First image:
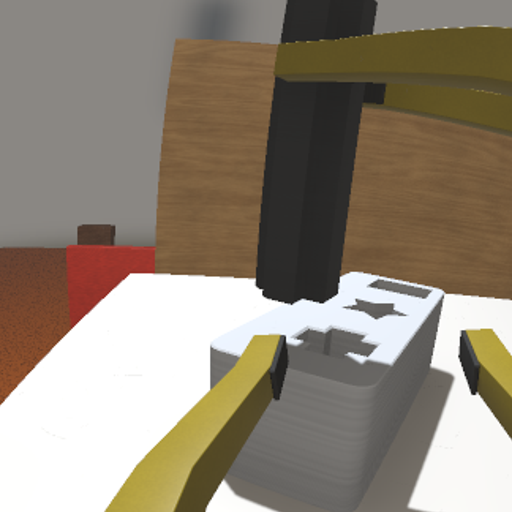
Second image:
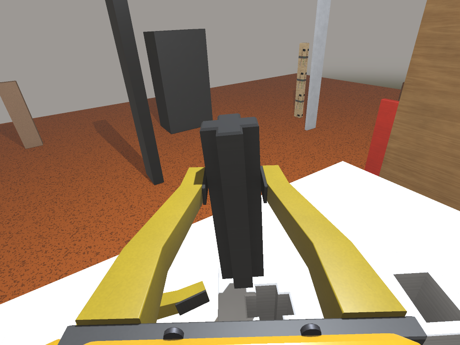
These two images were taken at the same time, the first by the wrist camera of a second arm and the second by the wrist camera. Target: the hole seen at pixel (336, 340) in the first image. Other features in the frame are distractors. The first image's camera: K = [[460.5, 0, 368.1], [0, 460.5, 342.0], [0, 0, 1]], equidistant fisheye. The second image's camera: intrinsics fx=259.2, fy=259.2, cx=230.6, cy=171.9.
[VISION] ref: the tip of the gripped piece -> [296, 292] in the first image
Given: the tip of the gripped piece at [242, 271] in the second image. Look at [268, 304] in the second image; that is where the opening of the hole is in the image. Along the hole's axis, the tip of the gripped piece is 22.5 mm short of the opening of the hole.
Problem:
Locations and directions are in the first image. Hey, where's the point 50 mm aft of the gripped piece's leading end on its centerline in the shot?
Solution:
[309, 162]

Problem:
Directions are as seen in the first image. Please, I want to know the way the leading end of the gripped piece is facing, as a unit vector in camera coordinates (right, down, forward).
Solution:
[-0.13, 0.91, 0.39]

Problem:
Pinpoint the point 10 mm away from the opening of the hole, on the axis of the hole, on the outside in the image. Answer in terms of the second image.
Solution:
[269, 295]

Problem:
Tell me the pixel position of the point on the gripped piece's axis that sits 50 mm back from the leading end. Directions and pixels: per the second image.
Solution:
[237, 218]

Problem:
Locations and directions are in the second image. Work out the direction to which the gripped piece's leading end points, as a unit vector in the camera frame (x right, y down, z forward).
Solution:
[0.08, 0.86, 0.50]

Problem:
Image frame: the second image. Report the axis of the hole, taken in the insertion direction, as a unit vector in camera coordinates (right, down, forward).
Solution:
[0.05, 0.87, 0.49]

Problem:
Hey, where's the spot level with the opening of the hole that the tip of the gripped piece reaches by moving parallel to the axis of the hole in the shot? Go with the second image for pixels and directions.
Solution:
[243, 290]

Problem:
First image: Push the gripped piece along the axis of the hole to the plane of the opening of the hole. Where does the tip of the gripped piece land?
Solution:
[291, 346]

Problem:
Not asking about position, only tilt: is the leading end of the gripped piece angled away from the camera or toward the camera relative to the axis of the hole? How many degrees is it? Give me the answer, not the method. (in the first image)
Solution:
Away, 2°

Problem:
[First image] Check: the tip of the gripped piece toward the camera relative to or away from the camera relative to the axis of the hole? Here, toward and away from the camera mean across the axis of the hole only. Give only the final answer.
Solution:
Toward

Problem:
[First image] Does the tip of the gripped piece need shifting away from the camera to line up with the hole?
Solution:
Yes

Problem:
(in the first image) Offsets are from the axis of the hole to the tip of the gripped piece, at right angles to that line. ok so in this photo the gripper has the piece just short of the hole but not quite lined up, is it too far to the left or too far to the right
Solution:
too far to the left

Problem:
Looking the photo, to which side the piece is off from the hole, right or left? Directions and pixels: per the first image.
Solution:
Left

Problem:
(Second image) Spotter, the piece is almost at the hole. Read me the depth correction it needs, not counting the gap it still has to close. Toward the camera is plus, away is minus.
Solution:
+10 mm

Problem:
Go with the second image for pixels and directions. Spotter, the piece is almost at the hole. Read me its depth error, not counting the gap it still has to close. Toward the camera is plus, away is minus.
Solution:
-10 mm

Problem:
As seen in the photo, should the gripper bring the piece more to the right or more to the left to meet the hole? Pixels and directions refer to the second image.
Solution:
It should bring it more to the right.
